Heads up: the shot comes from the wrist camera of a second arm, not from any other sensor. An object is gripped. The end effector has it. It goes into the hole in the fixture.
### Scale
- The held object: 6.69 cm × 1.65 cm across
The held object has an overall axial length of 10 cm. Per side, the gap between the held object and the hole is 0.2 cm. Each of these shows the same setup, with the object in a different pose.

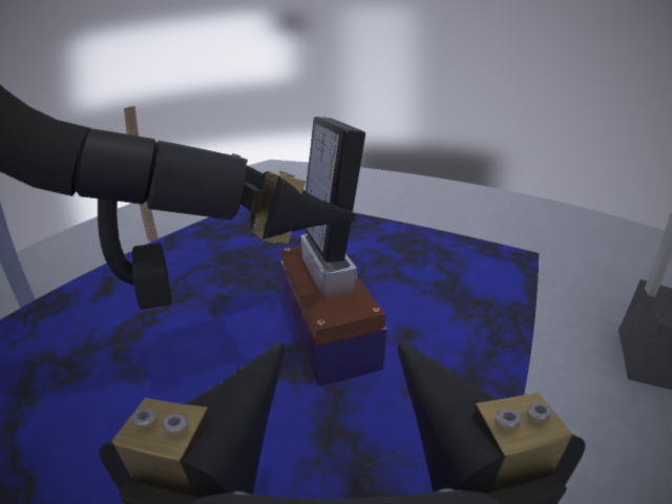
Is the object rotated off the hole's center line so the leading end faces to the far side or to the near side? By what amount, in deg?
Far side, 3 degrees
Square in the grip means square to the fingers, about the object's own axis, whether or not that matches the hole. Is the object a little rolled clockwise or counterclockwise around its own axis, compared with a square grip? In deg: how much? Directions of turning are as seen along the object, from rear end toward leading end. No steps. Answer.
Clockwise, 11 degrees
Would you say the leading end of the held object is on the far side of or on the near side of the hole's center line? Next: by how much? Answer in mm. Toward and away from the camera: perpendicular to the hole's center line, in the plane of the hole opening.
Far side, 3.5 mm
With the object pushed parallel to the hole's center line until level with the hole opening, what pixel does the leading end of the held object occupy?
(321, 248)
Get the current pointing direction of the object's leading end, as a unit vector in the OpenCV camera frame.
[-0.13, 0.87, 0.48]

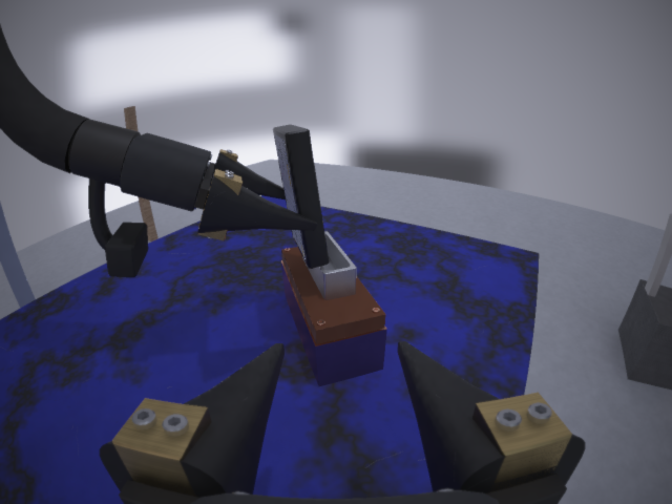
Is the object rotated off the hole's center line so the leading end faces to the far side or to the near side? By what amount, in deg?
Far side, 1 degree
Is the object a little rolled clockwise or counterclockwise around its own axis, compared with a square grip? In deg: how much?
0 degrees
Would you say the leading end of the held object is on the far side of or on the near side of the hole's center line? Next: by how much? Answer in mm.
Near side, 3.2 mm
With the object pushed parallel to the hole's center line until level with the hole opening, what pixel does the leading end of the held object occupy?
(309, 252)
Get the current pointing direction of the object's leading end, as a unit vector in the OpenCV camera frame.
[0.12, 0.88, 0.46]

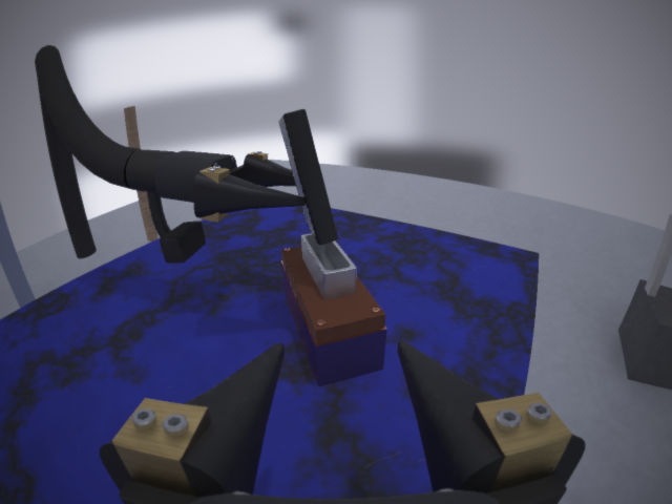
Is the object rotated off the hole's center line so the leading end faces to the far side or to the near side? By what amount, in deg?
Near side, 5 degrees
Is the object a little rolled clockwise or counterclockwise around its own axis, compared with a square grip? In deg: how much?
Counterclockwise, 21 degrees
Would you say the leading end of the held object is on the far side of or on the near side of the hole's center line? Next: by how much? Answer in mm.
Far side, 7.4 mm
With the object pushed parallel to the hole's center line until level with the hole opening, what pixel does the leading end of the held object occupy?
(321, 246)
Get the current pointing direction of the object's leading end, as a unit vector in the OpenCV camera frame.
[0.23, 0.90, 0.37]

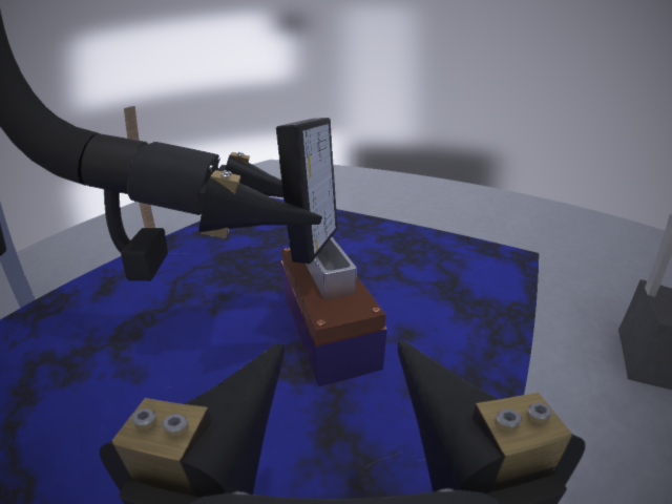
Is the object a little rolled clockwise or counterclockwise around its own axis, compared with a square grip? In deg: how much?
Clockwise, 28 degrees
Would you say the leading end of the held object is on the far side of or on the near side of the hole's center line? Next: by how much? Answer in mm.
Near side, 3.9 mm
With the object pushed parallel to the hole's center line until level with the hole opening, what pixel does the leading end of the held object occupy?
(317, 252)
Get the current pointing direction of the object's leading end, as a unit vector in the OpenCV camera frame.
[0.06, 0.89, 0.45]

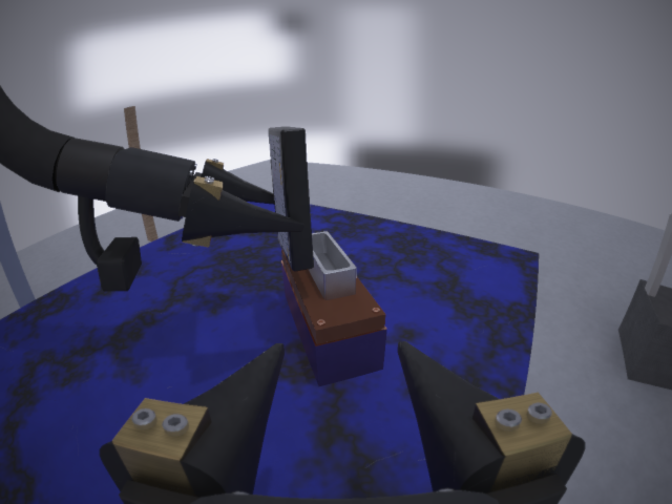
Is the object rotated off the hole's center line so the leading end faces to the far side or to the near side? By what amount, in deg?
Near side, 2 degrees
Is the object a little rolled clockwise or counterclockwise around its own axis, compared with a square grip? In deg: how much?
Counterclockwise, 1 degree
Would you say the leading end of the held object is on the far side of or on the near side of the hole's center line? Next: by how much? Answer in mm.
Near side, 8.2 mm
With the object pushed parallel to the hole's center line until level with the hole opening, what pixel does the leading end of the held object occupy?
(294, 256)
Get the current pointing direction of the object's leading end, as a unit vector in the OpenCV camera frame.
[0.04, 0.91, 0.41]

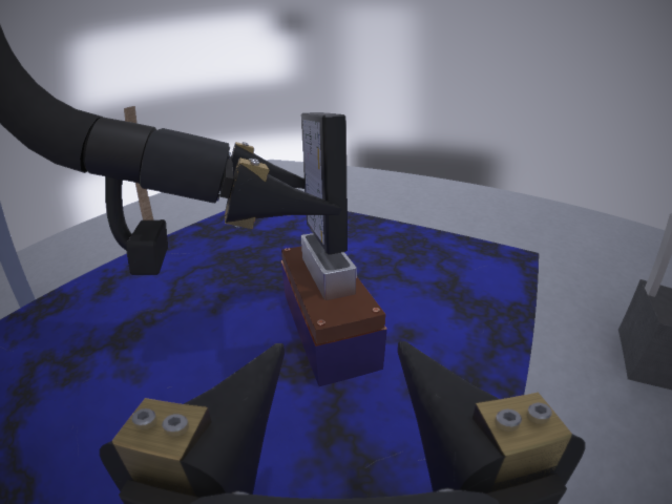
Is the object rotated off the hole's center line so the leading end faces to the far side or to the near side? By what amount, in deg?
0 degrees
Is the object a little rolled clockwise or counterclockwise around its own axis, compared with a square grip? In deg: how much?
0 degrees
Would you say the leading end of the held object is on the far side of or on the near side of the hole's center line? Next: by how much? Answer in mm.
0.0 mm
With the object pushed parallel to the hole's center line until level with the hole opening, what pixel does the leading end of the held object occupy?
(325, 249)
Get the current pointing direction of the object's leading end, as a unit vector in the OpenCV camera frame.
[0.02, 0.90, 0.45]

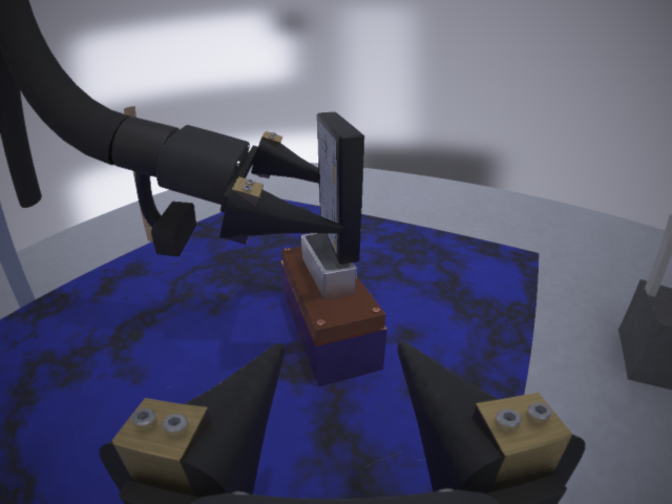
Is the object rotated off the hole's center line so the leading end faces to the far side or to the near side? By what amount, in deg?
Far side, 11 degrees
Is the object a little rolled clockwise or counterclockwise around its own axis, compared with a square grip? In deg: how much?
Counterclockwise, 14 degrees
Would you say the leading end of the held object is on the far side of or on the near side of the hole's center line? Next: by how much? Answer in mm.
Far side, 2.4 mm
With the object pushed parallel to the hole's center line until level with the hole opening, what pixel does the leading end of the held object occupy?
(338, 248)
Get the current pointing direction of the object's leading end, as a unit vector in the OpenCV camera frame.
[0.00, 0.79, 0.61]

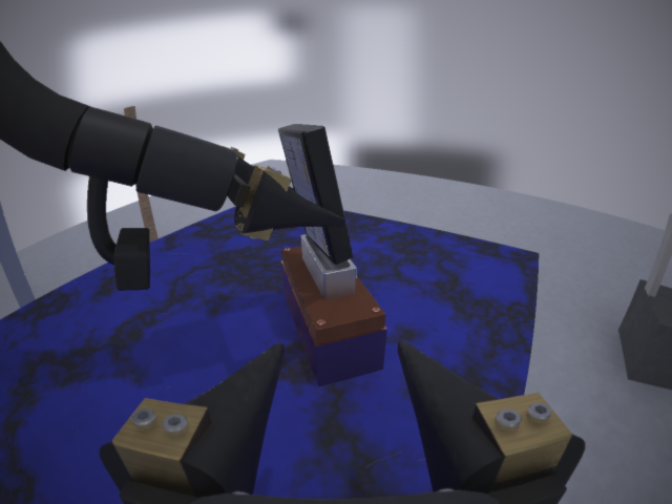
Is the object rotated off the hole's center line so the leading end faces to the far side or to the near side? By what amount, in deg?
Far side, 3 degrees
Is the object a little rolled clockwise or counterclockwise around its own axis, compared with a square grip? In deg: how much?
Clockwise, 5 degrees
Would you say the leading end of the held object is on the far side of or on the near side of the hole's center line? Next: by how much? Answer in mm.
Near side, 2.5 mm
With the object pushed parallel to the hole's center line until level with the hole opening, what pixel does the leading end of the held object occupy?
(328, 250)
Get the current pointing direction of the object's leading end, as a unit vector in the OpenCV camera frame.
[0.20, 0.85, 0.48]
